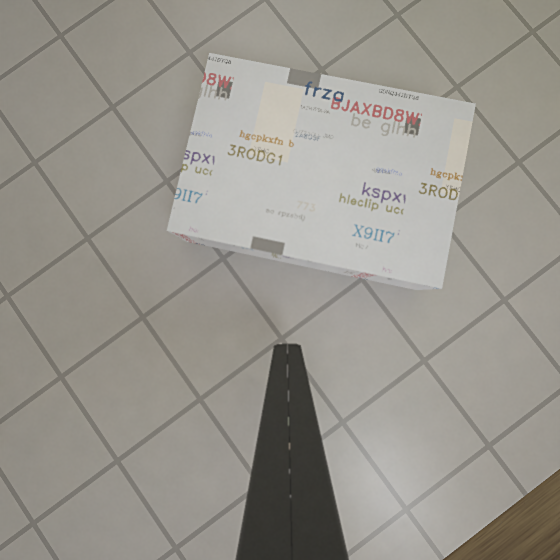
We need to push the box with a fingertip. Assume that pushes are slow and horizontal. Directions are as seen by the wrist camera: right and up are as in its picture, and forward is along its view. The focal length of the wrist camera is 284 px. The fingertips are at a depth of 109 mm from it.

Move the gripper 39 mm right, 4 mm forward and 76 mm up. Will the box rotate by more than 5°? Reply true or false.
true
